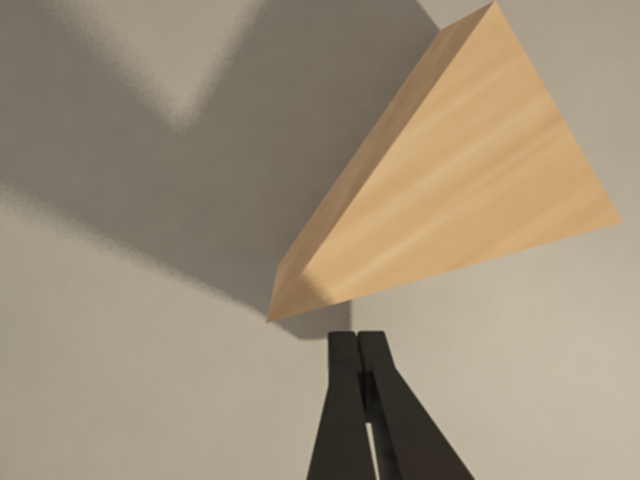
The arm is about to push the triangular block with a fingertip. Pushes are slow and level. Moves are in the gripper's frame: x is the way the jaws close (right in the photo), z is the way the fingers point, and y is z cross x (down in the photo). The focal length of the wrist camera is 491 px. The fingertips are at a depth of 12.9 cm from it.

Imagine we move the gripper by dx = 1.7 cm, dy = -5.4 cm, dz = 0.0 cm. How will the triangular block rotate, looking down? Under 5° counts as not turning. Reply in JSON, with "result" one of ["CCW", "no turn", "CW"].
{"result": "CW"}
